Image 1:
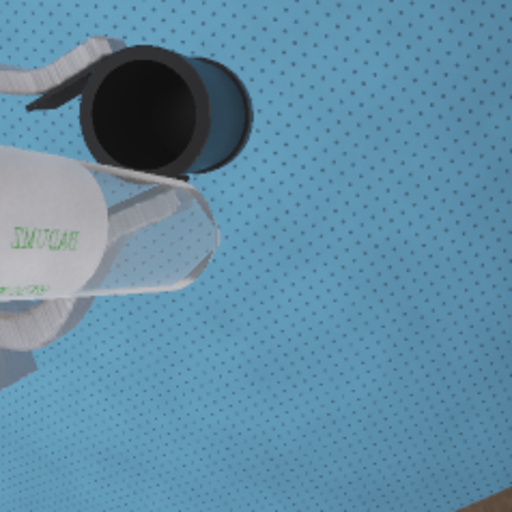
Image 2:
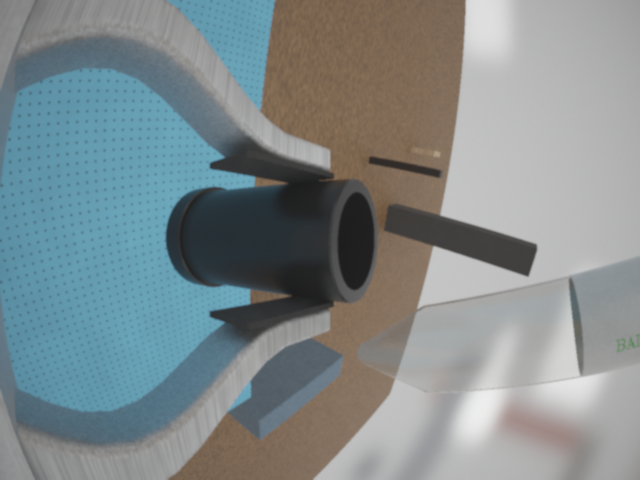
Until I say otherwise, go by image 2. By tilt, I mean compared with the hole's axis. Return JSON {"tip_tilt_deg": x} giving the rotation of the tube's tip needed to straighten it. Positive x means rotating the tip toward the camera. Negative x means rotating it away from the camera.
{"tip_tilt_deg": 13}
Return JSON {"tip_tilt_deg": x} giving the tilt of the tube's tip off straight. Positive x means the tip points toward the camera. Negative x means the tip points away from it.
{"tip_tilt_deg": -13}
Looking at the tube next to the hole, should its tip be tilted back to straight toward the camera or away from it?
Its tip should be tilted back toward the camera.
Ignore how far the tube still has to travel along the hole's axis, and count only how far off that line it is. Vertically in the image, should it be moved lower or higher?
Higher
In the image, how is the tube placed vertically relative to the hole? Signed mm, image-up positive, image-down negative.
-30 mm
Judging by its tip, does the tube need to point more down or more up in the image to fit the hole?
up
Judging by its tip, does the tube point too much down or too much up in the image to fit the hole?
down
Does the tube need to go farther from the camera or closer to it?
Closer to the camera, by 10 mm.
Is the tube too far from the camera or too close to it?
Too far from the camera, by 10 mm.
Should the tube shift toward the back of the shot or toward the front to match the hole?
Toward the front
